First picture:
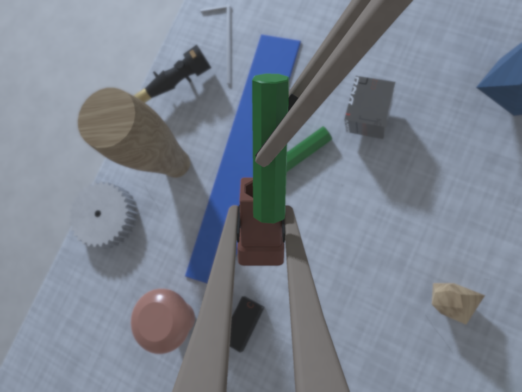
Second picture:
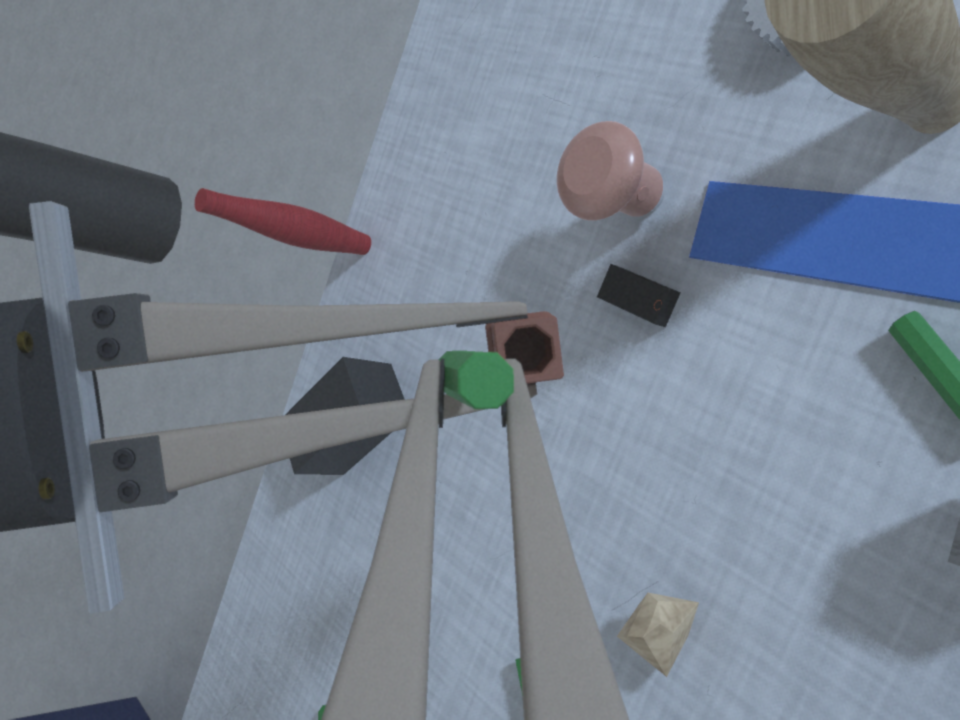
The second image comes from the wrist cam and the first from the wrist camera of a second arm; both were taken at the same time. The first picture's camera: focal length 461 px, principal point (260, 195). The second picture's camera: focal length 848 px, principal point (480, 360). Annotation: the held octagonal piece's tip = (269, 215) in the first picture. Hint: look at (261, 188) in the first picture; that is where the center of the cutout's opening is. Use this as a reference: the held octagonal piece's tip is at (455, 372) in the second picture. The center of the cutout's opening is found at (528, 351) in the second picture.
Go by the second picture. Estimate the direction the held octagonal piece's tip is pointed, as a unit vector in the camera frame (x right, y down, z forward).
[-0.15, -0.02, 0.99]
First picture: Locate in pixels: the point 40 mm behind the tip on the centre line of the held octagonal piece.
(270, 101)
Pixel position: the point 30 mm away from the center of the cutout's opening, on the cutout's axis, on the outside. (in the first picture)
(261, 115)
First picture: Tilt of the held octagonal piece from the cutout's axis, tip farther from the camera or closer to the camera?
closer
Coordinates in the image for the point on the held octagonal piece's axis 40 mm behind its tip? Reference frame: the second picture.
(480, 379)
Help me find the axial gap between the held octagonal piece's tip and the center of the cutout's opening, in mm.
1.4 mm
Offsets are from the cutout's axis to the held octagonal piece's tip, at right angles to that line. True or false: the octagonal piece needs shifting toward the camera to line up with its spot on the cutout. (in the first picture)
False
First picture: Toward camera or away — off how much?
18.2 mm toward the camera.
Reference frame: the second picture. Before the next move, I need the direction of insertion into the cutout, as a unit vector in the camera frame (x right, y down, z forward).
[-0.01, -0.04, 1.00]
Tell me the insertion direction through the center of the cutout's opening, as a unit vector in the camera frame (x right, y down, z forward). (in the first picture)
[0.00, 0.81, 0.59]
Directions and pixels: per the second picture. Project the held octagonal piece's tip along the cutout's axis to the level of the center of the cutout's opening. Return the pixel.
(455, 372)
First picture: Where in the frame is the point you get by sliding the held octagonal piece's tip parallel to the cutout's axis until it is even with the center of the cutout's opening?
(269, 218)
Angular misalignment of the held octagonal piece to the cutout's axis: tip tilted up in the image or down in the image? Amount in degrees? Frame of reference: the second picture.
down, 1°
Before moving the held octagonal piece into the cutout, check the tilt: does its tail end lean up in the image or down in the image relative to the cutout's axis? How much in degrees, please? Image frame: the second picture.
up, 1°
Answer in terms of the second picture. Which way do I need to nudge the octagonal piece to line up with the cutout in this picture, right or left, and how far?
Right, 17.7 mm
